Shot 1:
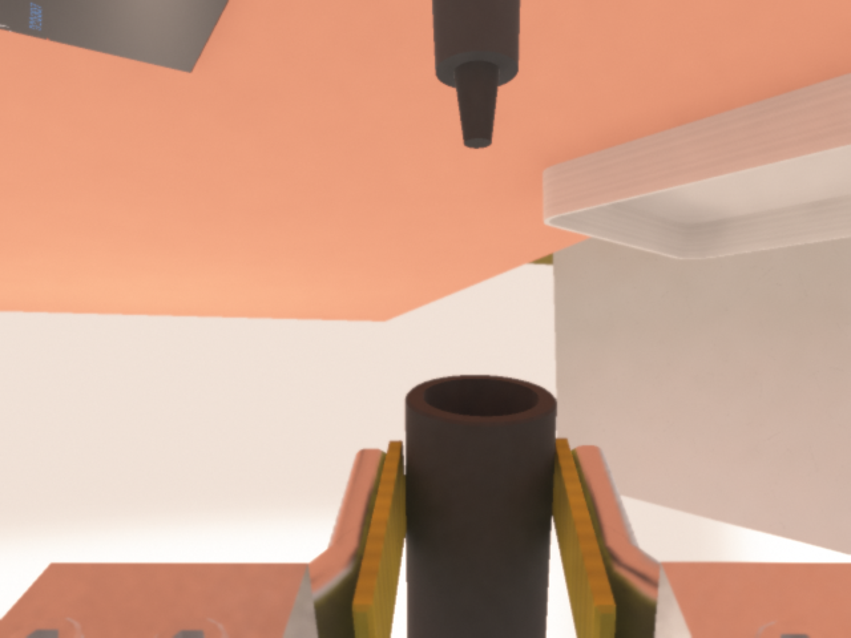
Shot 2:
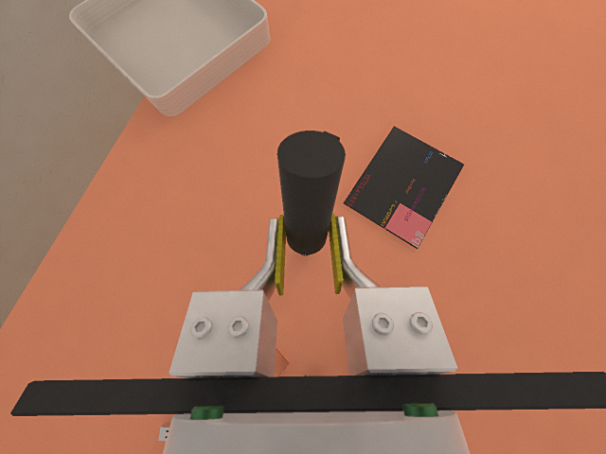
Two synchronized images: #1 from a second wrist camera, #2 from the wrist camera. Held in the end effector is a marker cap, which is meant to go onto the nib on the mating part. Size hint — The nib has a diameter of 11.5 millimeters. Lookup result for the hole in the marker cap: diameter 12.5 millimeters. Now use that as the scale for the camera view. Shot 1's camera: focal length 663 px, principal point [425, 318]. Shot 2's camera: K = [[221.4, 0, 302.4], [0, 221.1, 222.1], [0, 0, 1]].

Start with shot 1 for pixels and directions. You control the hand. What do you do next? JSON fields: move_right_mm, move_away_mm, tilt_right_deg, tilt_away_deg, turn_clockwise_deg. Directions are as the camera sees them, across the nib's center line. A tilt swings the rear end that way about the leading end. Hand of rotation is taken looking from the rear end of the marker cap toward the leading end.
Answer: {"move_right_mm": 0.0, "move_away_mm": 6.8, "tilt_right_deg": 2, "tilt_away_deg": -18, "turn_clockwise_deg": 0}
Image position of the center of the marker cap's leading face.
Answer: [480, 395]
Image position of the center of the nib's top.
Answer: [477, 143]
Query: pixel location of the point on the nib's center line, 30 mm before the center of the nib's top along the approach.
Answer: [480, 389]
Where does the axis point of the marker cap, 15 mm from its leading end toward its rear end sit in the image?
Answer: [477, 522]
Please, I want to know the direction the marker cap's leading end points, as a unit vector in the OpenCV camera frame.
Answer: [0.00, -0.98, -0.21]
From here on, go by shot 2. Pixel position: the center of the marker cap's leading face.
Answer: [306, 236]
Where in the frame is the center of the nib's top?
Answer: [305, 233]
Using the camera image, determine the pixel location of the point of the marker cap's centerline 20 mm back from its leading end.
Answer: [308, 208]
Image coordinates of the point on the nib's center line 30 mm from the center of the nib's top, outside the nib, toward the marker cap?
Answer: [305, 220]
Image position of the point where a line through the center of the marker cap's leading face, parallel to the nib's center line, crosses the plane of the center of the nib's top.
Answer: [306, 245]
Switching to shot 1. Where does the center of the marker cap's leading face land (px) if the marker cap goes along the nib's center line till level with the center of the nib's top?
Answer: [477, 121]
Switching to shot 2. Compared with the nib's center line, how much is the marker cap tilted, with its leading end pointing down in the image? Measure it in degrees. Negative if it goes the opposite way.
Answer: 18
